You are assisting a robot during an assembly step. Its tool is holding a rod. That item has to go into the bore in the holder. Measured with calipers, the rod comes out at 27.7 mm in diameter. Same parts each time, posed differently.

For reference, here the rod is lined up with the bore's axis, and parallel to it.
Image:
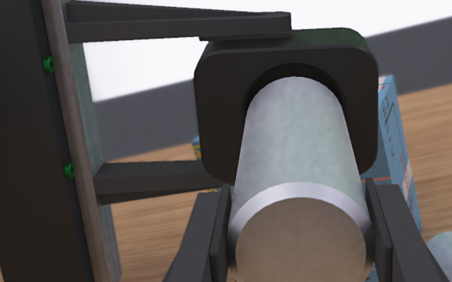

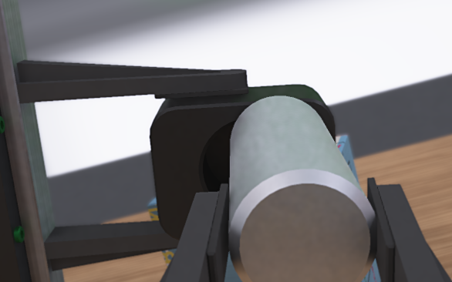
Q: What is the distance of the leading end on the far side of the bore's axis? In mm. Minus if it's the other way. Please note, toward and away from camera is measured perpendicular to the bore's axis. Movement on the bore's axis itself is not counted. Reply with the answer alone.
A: -7.0
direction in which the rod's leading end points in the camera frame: [-0.07, -0.30, 0.95]

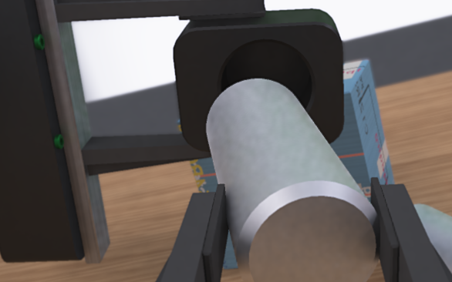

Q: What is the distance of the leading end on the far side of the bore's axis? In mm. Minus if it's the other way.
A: 3.3
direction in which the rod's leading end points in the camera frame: [-0.18, -0.39, 0.90]

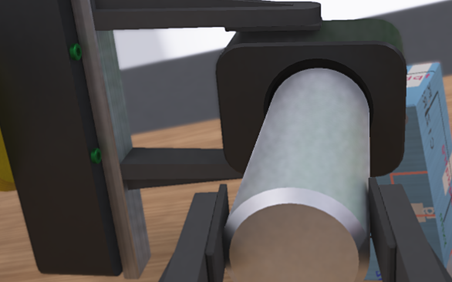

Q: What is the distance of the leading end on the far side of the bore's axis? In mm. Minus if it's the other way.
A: -0.2
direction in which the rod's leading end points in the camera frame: [0.12, -0.44, 0.89]

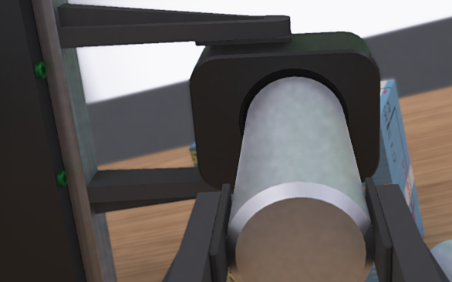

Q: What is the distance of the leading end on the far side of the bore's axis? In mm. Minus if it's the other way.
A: 0.0
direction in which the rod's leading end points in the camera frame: [0.01, -0.40, 0.92]
